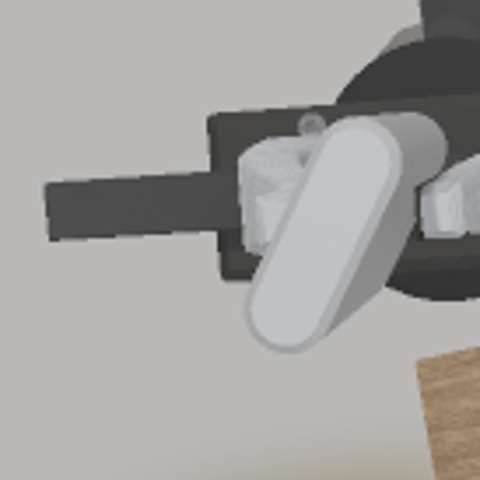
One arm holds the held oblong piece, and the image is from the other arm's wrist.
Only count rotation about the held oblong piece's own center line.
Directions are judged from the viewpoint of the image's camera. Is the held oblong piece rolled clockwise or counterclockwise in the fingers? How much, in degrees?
clockwise, 30°
